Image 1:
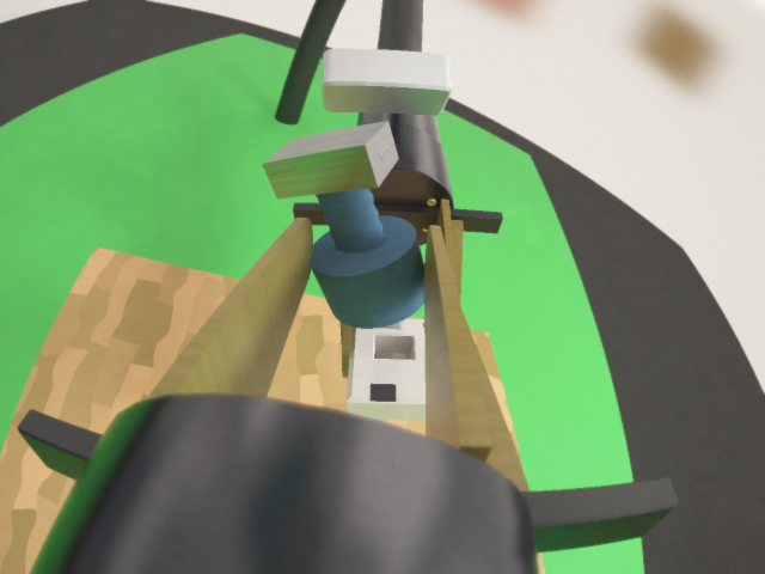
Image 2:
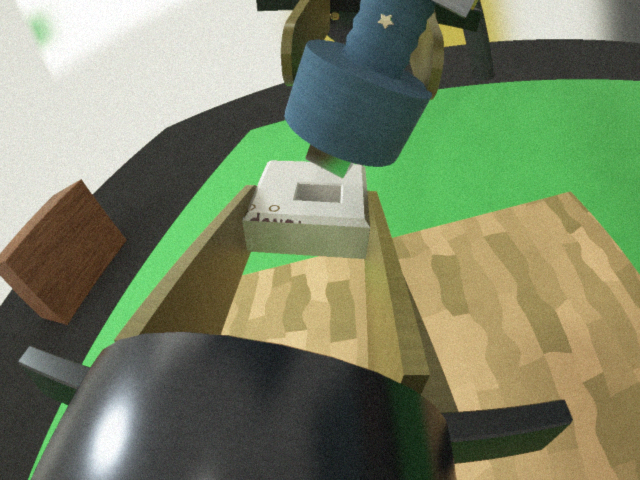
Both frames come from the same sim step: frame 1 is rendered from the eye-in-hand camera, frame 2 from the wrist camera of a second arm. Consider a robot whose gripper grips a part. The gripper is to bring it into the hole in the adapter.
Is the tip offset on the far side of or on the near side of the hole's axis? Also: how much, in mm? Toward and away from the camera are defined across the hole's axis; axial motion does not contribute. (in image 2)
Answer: Near side, 3 mm

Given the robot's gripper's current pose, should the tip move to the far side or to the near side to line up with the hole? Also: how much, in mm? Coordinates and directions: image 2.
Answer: Far side, 3 mm

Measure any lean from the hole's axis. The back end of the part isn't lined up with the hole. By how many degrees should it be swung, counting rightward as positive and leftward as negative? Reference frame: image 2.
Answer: -17°

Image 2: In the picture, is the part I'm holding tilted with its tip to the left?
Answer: Yes

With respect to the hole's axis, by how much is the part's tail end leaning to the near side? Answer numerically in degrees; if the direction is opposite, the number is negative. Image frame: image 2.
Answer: 7

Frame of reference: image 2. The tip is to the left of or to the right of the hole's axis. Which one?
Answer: Right

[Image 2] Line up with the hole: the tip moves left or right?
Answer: Left

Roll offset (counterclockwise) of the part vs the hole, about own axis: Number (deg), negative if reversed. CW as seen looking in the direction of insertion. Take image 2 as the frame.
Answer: -18

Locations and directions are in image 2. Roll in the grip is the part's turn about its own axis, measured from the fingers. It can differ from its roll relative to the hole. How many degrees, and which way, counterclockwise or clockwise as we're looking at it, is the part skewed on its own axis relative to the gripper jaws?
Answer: 15 degrees clockwise
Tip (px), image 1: [387, 319]
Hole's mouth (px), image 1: [394, 346]
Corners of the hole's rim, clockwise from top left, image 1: [374, 334], [413, 335], [414, 358], [374, 357]
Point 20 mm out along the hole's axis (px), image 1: [397, 313]
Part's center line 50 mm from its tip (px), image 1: [347, 206]
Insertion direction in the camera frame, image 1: [-0.04, 0.69, 0.72]
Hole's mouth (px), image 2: [318, 191]
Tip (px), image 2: [329, 163]
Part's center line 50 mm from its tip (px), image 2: [390, 20]
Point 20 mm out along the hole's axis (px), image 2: [319, 140]
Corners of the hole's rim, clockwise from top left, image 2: [299, 182], [341, 184], [340, 201], [294, 199]
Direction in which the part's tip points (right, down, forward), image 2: [-0.31, 0.63, 0.72]
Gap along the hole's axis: 13 mm
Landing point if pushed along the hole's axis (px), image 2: [327, 196]
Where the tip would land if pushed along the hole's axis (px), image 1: [386, 340]

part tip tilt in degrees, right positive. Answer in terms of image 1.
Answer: 18

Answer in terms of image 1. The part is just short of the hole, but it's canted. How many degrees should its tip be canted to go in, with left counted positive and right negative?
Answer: +18°

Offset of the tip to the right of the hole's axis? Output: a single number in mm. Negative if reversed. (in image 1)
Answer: -4

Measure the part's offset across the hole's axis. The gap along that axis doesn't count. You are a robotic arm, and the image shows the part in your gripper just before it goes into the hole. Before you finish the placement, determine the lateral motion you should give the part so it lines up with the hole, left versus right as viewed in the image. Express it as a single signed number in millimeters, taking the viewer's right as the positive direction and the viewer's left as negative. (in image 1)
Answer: +4 mm
